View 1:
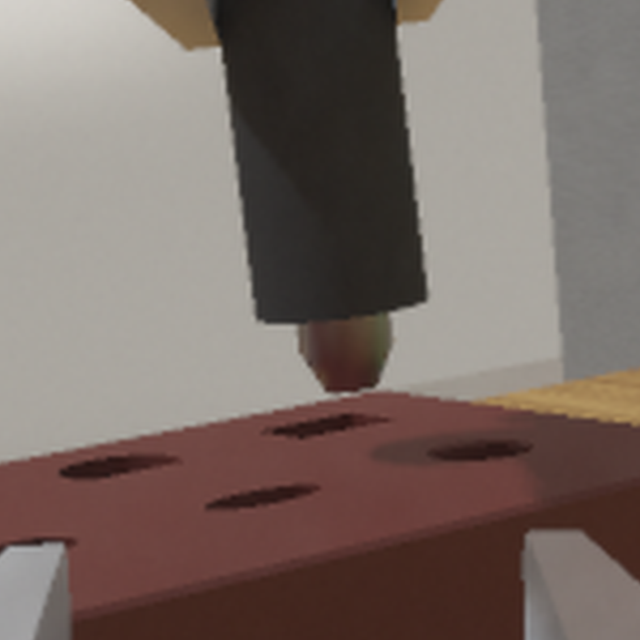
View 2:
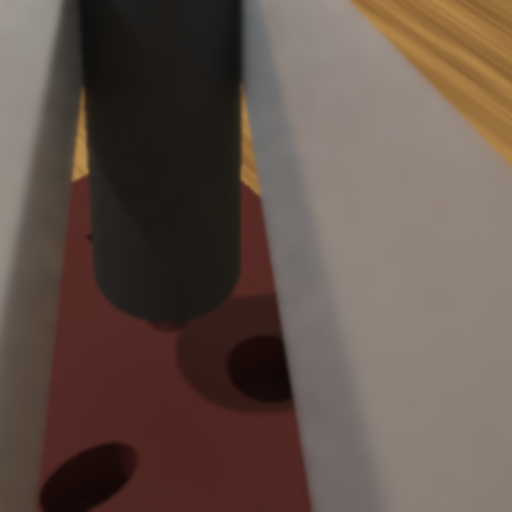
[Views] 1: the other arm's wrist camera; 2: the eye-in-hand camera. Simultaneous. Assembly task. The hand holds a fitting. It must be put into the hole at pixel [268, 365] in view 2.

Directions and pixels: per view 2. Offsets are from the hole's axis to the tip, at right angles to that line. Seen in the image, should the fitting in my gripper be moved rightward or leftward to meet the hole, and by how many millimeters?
Rightward, 11.0 mm
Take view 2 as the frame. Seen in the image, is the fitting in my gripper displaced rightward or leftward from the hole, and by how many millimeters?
Leftward, 11.0 mm
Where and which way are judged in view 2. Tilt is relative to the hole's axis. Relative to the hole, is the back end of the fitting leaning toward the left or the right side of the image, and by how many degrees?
Toward the left side, 2 degrees
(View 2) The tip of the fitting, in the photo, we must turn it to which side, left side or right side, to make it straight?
left
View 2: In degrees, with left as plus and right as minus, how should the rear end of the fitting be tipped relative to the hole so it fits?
-2°
